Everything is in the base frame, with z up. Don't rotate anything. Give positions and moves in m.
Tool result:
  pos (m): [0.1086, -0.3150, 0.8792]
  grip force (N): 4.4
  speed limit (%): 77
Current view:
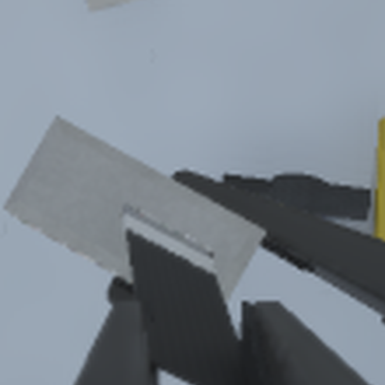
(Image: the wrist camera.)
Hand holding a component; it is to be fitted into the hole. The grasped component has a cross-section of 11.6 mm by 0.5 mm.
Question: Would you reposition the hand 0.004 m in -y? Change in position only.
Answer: [0.0000, -0.0040, 0.0000]
